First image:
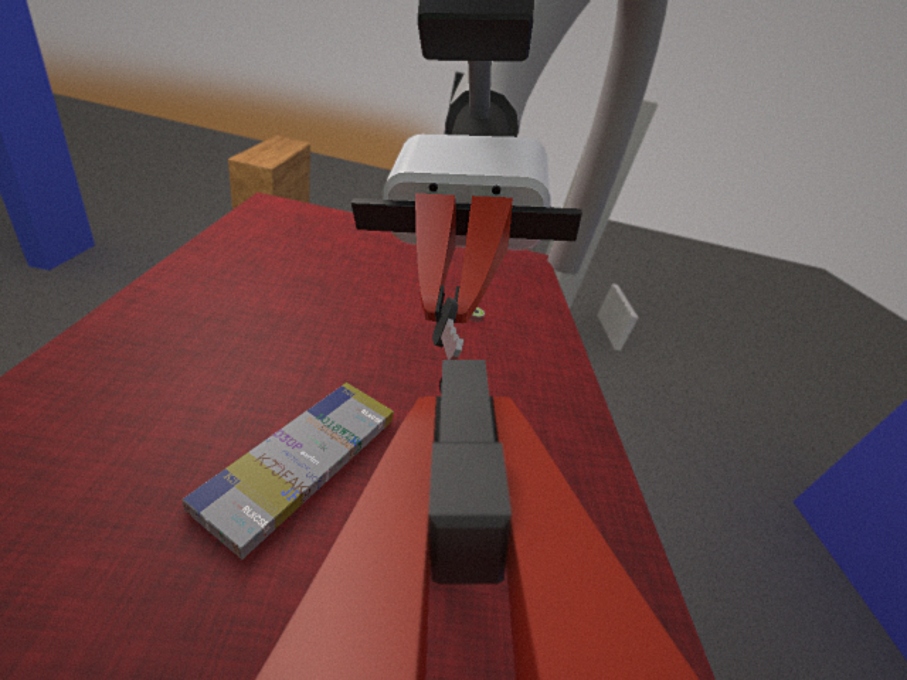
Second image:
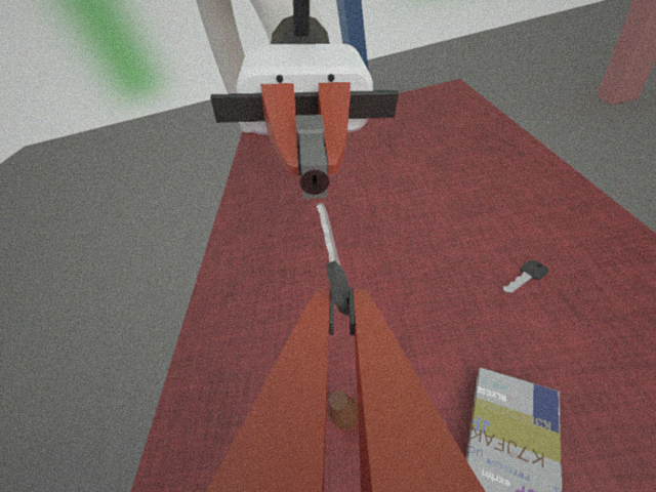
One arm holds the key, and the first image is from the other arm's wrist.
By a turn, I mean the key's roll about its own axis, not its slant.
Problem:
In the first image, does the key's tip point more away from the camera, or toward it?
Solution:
Toward
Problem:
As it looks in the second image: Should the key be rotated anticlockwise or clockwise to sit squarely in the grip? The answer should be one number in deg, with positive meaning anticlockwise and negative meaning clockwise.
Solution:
-18.8
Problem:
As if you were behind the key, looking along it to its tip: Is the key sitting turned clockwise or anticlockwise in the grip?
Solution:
Anticlockwise
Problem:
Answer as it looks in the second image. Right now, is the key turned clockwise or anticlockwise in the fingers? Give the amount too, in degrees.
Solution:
18.8° anticlockwise
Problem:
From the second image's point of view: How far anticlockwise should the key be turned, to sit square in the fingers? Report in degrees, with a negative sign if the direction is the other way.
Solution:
-18.8
